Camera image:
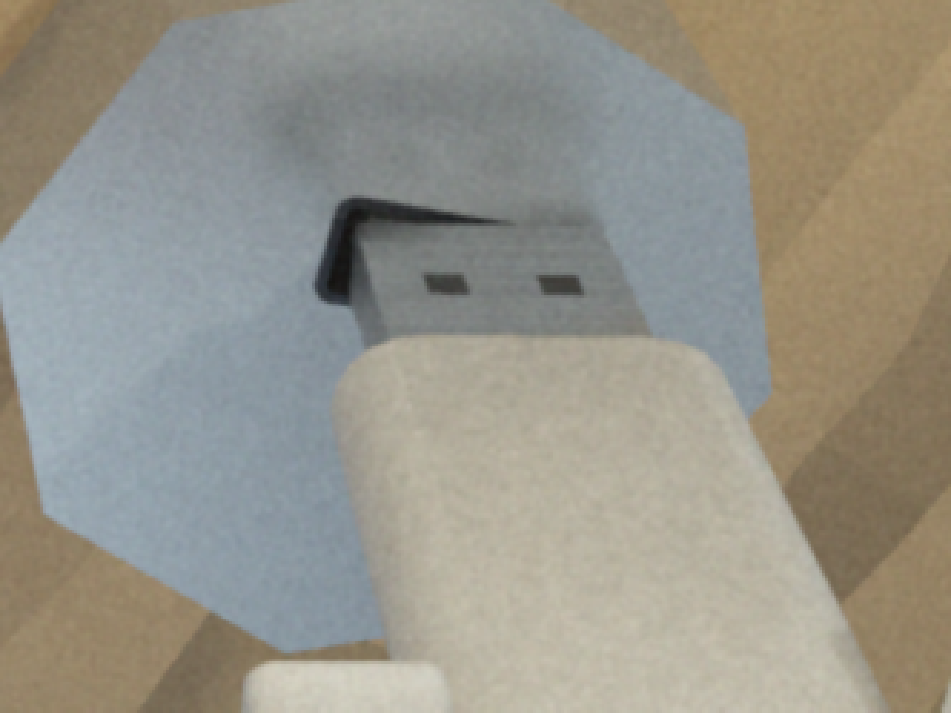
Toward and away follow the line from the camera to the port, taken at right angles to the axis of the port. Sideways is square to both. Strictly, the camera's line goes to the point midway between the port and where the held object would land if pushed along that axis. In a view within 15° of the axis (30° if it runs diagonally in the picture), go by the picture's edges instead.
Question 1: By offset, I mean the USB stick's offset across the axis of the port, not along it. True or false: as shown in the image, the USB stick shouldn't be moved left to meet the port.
False
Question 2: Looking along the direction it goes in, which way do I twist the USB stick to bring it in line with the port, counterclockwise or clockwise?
Twist it 11° clockwise.
